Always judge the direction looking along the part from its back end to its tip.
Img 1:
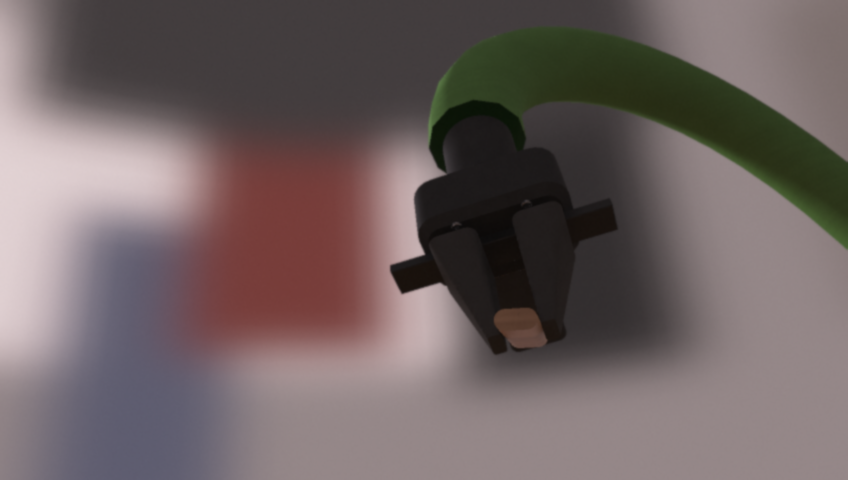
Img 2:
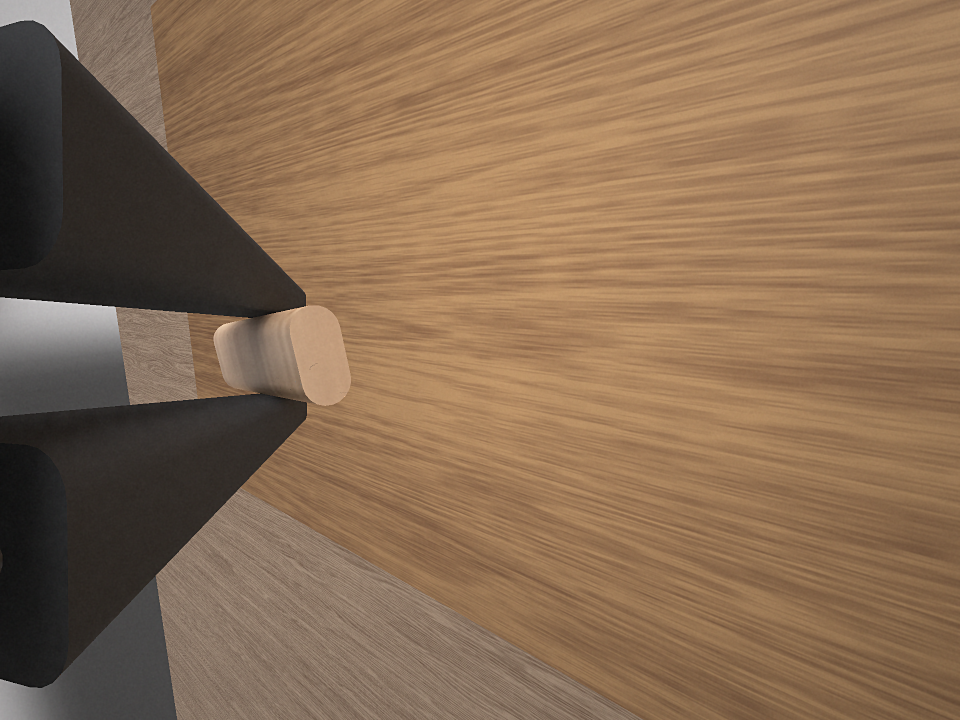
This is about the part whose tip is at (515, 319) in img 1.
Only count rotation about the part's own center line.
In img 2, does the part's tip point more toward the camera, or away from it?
Away
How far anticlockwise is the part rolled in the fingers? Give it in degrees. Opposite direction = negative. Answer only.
+13
